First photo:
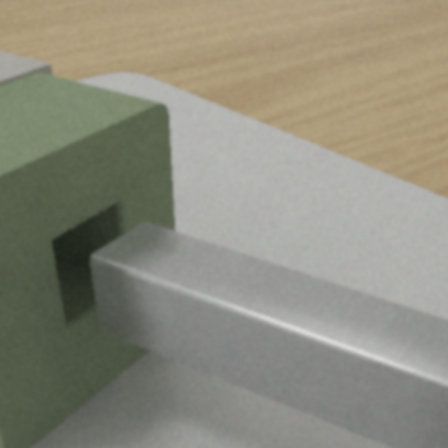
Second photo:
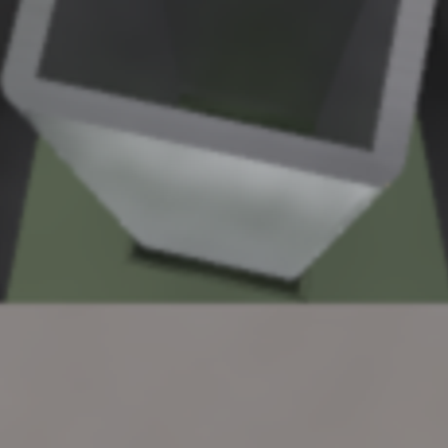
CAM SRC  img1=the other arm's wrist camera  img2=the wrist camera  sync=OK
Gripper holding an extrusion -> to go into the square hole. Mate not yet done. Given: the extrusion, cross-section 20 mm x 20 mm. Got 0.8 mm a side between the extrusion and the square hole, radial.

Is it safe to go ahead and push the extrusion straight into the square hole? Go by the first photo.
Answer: Yes. It's lined up and straight, so slide it straight in.
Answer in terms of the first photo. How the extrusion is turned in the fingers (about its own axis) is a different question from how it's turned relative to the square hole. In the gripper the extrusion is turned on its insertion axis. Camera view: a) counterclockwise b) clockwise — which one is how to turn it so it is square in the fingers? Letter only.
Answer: a
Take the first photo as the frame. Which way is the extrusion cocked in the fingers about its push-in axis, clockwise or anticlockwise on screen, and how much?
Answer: clockwise, 12.2°
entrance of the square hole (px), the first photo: (93, 264)
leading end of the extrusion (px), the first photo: (124, 276)
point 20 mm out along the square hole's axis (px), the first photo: (164, 289)
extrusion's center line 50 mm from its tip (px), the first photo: (319, 347)
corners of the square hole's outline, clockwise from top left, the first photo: (53, 241), (119, 203), (127, 284), (68, 325)
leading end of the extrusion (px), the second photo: (234, 177)
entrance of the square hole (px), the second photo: (234, 187)
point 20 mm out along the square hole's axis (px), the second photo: (235, 173)
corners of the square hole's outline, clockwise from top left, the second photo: (169, 83), (337, 119), (302, 295), (130, 257)
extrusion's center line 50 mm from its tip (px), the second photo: (235, 132)
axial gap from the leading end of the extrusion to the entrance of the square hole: 8.5 mm
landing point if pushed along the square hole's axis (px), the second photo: (233, 183)
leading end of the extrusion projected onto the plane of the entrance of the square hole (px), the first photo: (94, 265)
